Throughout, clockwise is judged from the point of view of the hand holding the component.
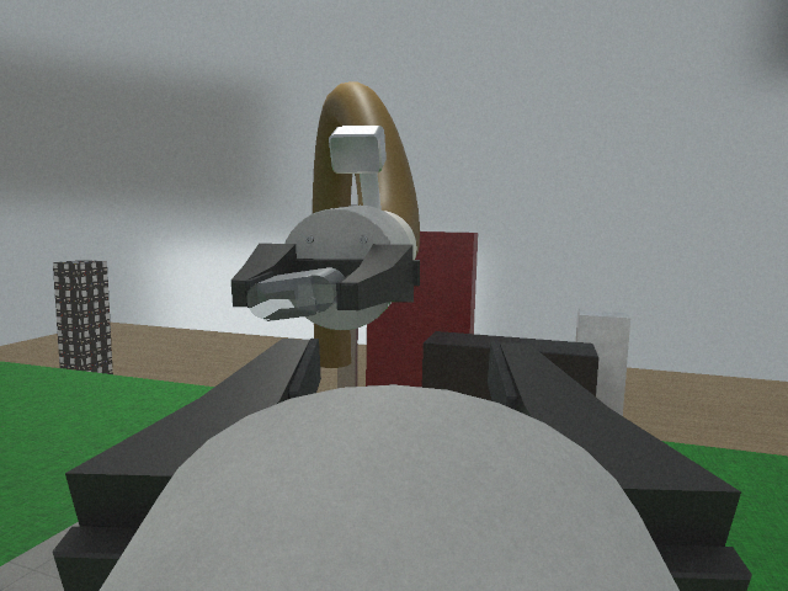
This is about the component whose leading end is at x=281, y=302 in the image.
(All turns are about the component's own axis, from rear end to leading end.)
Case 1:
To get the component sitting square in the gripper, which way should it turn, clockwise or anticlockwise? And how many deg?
anticlockwise, 9 deg
